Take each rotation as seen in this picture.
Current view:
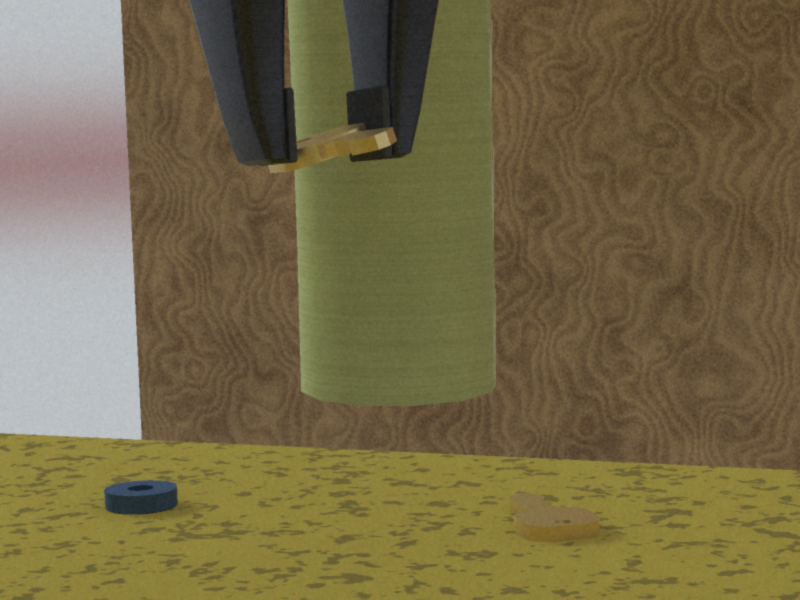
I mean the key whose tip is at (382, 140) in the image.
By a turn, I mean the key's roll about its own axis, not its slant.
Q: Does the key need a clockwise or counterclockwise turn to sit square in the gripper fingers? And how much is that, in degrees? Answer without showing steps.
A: clockwise, 16 deg

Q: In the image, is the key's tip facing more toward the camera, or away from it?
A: toward

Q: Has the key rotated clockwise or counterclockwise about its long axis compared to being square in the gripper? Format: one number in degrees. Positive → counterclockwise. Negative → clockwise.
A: 16
